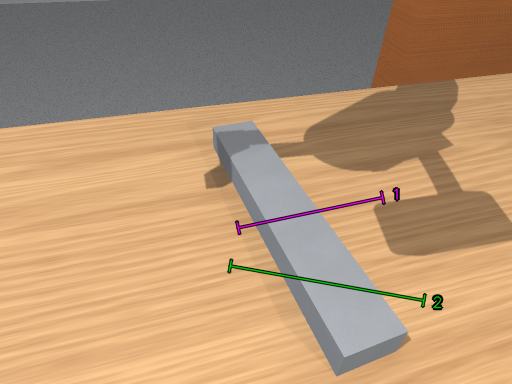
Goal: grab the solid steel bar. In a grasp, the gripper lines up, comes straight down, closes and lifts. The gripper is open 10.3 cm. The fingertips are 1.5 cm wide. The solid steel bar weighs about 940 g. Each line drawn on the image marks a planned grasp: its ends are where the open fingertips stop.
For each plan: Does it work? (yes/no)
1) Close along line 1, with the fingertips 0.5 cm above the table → yes
